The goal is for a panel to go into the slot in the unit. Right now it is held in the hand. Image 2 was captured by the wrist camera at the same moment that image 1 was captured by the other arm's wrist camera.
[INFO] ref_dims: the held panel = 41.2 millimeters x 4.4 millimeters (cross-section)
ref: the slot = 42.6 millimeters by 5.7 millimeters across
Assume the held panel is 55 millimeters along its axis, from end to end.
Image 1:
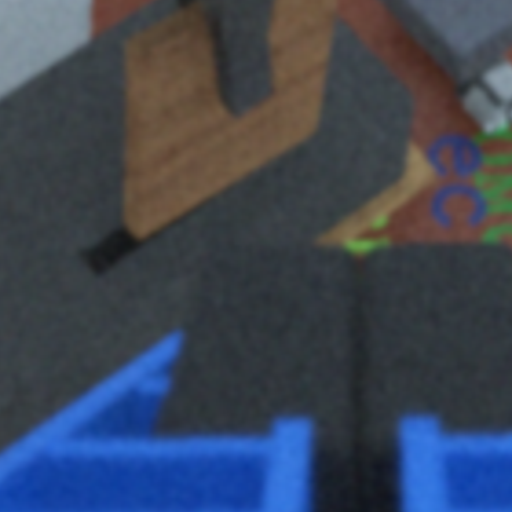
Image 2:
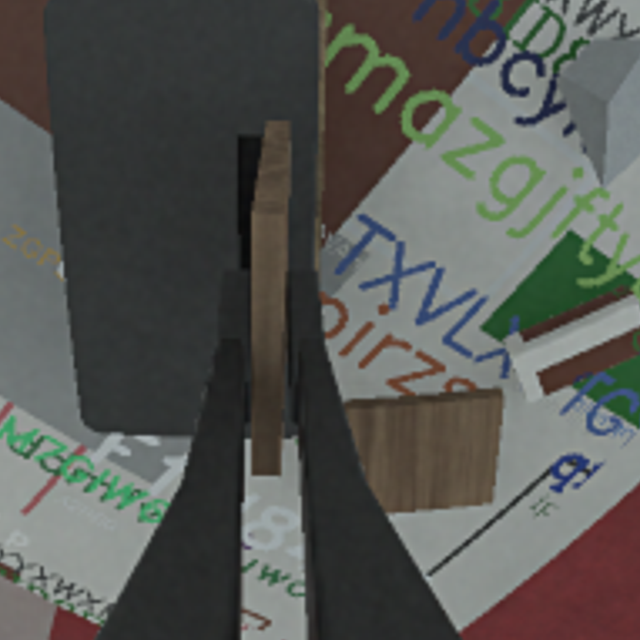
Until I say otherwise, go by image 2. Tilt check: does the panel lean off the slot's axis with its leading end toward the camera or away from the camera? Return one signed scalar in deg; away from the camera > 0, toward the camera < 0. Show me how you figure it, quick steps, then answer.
Leading end at x=277, y=224
50 mm back along its center line: x=268, y=340
If it were straight, that would be at x=279, y=378
The difference has a component of 36.3 px toward the camera
At about 5.63 px/mm, that's 36.3 / 5.63 = 6.4 mm
Its tail end leans asin(6.4 / 50) = 7° that way, so its leading end points away from the camera
So: 7
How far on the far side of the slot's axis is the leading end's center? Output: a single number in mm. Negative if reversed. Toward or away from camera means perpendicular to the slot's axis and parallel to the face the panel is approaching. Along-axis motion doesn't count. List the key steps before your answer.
Image 2: leading end at x=277, y=224, slot at x=252, y=233
Image 1: leading end at x=222, y=176, slot at x=180, y=201
Let g be the gap along the axis, d the offset away from image 2's camera, and s the offset to the right in image 2
s ≈ 4.9 mm
In image 2 it looks -1.8 mm out along the axis: 0.46 g + 0.89 d - 0.03 s = -1.8
In image 1 it looks 3.6 mm out along the axis: 0.45 g - 0.45 d - 0.77 s = 3.6
Solving: g = 9.6 mm, d = -6.8 mm
So: -6.8
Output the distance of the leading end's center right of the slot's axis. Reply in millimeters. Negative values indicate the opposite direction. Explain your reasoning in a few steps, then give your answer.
Leading end at x=277, y=224, slot at x=252, y=233
Gap along the axis ≈ 9.6 mm
Pushed straight in, it lands at x=276, y=203
Its miss has a component of 24.0 px right
Scale that way ≈ 4.9 px/mm
Offset = 24.0 / 4.9 = 4.9 mm
So: 4.9
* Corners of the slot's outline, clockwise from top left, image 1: x=79, y=253, x=259, y=130, x=277, y=151, x=97, y=275
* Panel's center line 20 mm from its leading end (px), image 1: x=228, y=114
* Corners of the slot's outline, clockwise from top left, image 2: x=237, y=136, x=266, y=137, x=266, y=320, x=239, y=319
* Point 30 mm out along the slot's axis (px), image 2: x=249, y=310
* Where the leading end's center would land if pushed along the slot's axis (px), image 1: x=224, y=200
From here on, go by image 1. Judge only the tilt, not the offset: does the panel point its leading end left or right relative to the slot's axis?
Left
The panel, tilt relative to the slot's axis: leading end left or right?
Left
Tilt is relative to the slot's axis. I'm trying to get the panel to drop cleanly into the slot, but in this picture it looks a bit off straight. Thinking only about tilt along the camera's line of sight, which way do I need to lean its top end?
Toward the camera
